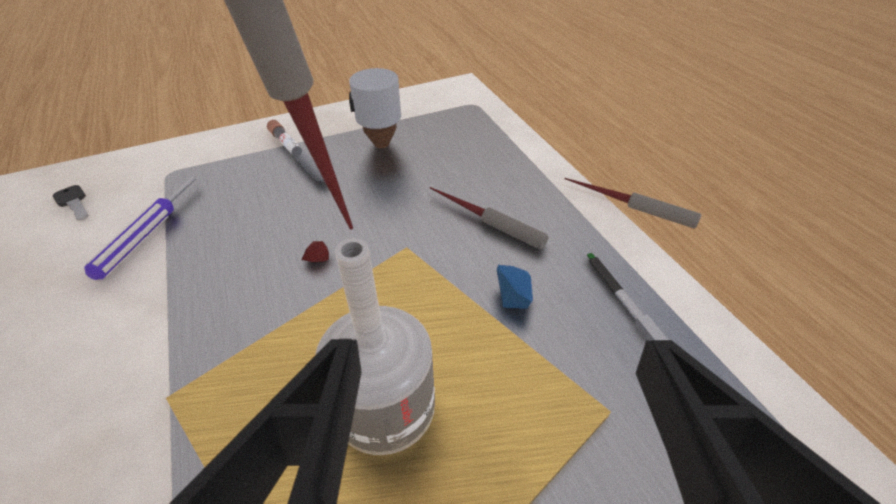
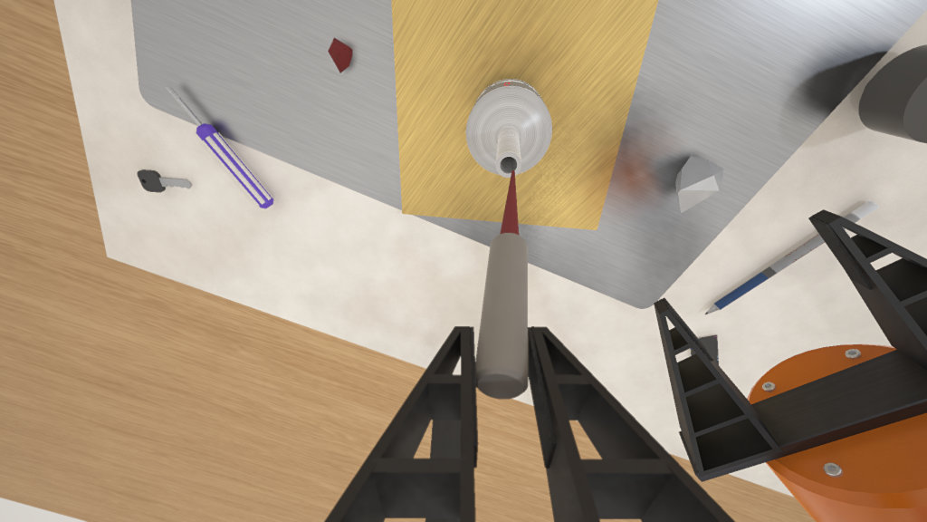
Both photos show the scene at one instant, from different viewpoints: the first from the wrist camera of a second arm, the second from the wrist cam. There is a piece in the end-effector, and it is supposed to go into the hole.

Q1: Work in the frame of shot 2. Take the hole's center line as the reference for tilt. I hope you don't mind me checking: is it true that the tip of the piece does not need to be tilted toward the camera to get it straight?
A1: Yes

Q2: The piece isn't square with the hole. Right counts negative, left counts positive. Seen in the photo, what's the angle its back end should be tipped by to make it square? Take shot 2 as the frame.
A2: -2°

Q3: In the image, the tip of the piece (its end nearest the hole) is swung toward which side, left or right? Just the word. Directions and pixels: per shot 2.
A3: right

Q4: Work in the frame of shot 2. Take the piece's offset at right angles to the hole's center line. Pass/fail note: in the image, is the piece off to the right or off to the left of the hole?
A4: Off to the right

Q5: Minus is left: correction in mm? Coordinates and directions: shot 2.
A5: -2.0 mm
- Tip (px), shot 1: (351, 228)
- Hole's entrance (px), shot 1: (351, 249)
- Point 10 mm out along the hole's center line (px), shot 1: (347, 229)
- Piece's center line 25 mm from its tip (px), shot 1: (327, 173)
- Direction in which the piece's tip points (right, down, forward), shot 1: [0.14, 0.63, 0.76]
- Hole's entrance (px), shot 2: (508, 165)
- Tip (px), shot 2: (513, 171)
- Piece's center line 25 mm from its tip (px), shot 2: (511, 201)
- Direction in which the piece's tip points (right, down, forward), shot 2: [0.14, -0.64, 0.76]
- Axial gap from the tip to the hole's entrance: 11.3 mm
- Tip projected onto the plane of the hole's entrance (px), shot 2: (512, 164)
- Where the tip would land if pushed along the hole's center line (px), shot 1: (356, 251)
